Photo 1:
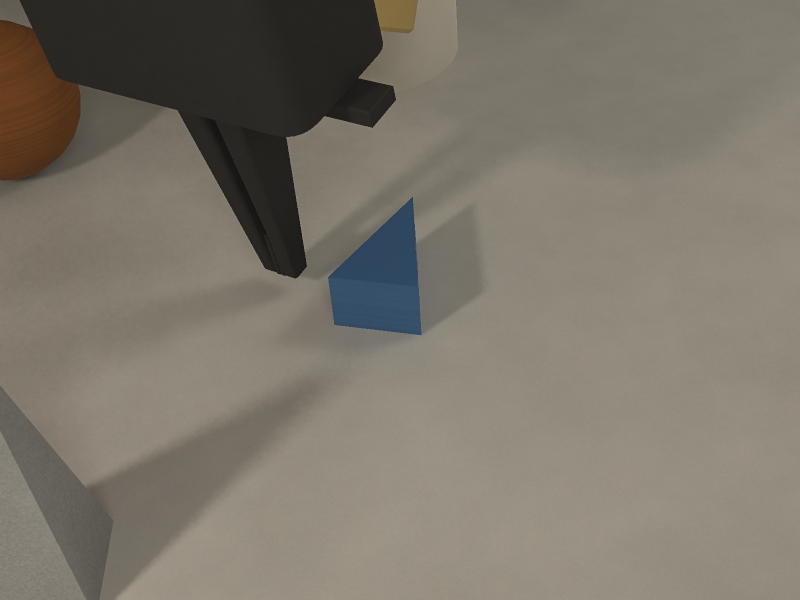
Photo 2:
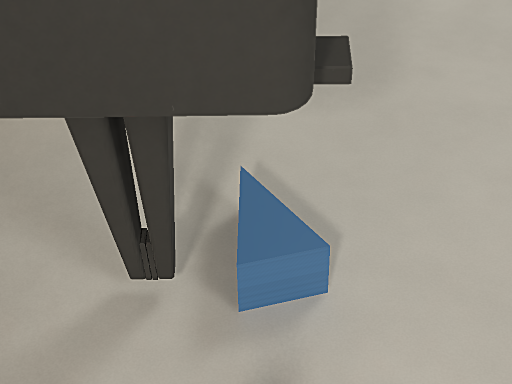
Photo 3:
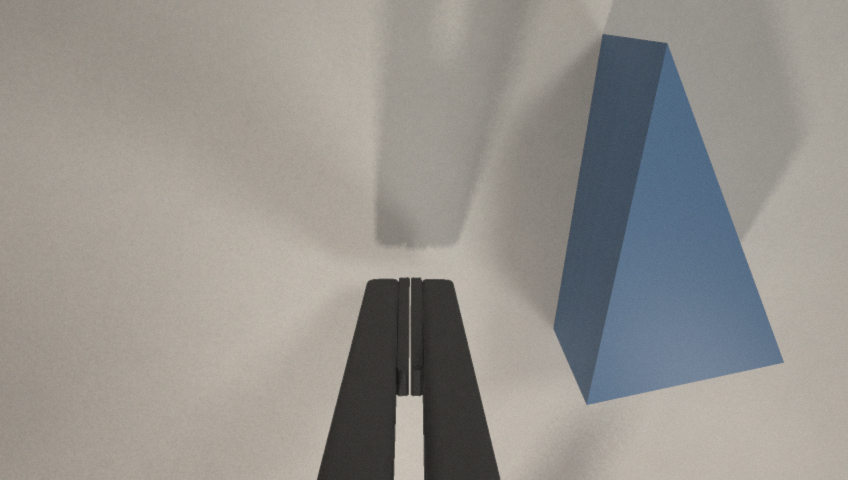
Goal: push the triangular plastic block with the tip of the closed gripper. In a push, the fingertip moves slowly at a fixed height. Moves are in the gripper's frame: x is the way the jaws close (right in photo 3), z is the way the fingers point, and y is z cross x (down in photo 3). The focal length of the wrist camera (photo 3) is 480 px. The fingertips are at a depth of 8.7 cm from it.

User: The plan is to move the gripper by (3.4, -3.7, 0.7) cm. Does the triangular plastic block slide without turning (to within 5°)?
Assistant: No
